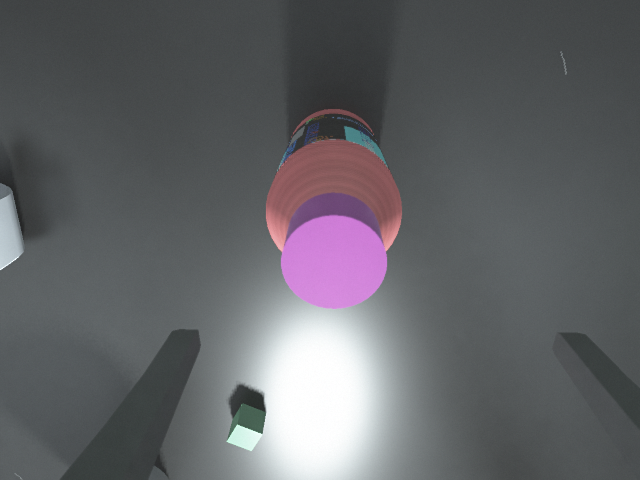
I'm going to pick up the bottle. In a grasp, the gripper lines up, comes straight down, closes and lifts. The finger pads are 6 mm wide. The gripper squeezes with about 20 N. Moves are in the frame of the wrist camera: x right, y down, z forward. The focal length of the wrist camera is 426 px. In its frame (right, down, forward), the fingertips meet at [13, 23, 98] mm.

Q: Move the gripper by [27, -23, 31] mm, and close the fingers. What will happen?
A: A finger hits the bottle on the way in.

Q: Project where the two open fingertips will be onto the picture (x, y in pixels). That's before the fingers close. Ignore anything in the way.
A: [316, 237] and [587, 238]
